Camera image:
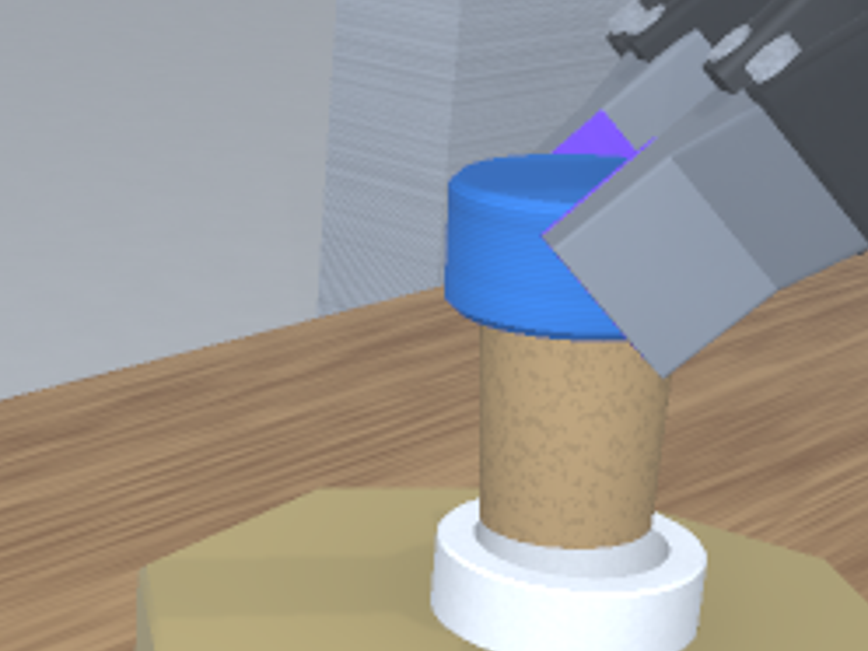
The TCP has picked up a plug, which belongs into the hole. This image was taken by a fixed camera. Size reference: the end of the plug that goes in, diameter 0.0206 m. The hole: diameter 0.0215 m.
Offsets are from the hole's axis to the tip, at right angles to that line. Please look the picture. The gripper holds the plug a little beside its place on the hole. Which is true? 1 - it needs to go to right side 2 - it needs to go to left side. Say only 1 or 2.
1
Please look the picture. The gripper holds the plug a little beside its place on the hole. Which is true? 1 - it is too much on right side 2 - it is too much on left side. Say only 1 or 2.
2
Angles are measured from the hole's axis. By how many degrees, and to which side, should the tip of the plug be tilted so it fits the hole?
3° to the left
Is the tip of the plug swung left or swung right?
It's swung right.
